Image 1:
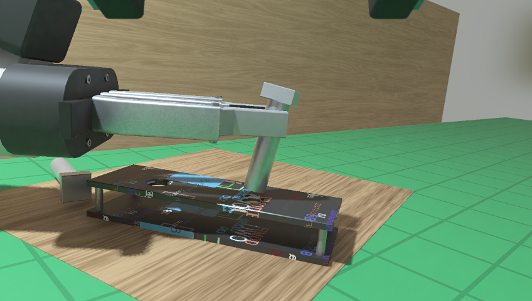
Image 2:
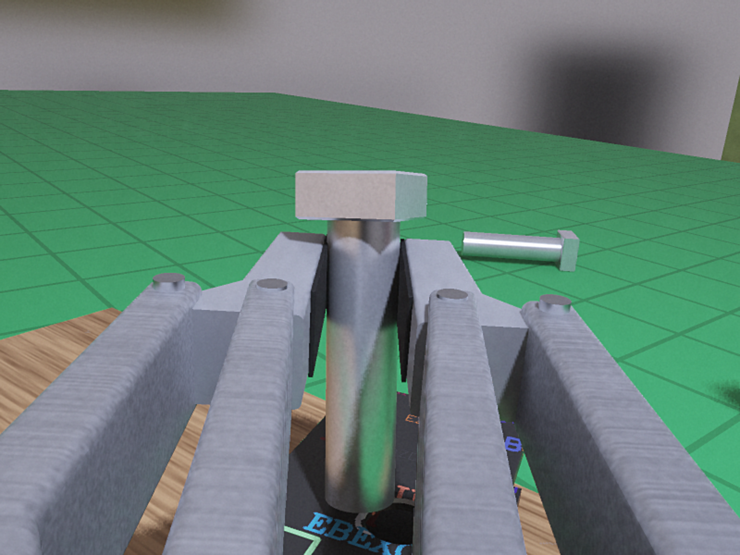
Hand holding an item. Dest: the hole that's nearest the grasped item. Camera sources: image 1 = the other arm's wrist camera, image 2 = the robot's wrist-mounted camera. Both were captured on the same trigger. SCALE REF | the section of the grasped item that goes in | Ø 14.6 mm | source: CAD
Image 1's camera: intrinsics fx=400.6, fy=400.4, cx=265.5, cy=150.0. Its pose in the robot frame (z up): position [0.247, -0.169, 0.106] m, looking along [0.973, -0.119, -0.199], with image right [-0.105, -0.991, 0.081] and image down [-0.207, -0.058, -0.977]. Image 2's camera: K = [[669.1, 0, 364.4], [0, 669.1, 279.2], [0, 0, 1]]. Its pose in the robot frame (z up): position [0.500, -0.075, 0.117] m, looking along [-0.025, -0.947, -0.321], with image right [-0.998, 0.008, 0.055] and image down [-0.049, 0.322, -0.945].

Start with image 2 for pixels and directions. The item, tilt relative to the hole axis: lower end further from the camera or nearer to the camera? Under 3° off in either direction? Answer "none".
nearer
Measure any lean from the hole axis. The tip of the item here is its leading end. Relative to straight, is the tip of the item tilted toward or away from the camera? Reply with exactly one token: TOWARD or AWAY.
TOWARD
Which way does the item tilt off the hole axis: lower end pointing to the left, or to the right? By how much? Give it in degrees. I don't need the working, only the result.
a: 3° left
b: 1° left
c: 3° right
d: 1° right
c
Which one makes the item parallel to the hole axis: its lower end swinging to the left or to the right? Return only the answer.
left
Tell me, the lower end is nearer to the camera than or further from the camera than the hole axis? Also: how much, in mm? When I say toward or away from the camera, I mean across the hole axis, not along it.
further, 1 mm
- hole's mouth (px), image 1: (253, 198)
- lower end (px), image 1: (254, 189)
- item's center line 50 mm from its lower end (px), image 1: (275, 114)
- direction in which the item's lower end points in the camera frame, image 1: [-0.27, 0.95, 0.14]
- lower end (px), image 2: (359, 496)
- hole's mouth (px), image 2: (400, 516)
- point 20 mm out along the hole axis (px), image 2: (407, 434)
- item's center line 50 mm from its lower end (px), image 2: (363, 260)
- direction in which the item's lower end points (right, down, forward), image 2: [-0.01, 0.99, 0.13]
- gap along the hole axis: 4 mm
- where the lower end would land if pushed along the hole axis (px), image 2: (358, 511)
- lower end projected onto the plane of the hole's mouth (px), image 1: (254, 194)
